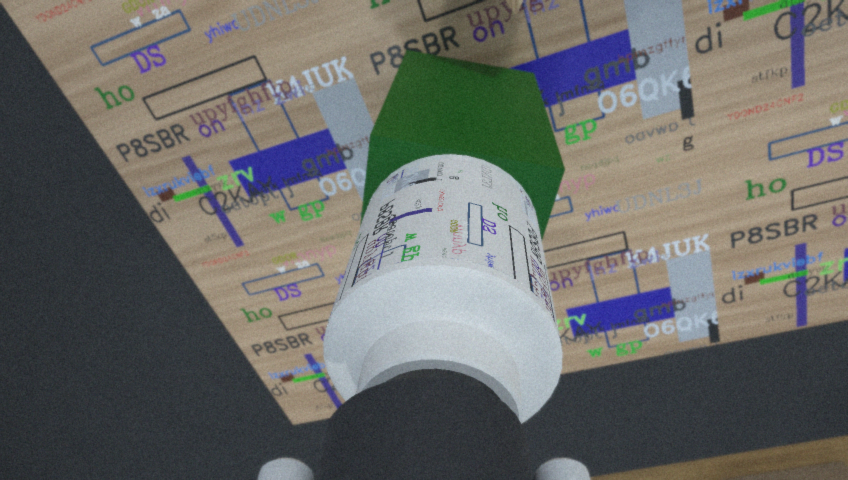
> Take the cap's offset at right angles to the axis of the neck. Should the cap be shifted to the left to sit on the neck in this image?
No

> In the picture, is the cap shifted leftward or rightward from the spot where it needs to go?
It's shifted leftward.

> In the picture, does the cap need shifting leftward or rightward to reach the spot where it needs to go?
It needs shifting rightward.

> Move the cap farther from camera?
No

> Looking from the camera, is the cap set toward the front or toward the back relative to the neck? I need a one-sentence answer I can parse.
It is set toward the back.

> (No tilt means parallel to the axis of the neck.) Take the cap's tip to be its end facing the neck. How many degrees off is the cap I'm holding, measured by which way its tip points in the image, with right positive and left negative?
-4°

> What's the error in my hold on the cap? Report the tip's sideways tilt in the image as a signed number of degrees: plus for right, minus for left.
-4°

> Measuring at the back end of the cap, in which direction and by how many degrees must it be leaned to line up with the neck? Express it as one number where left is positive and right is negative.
+4°
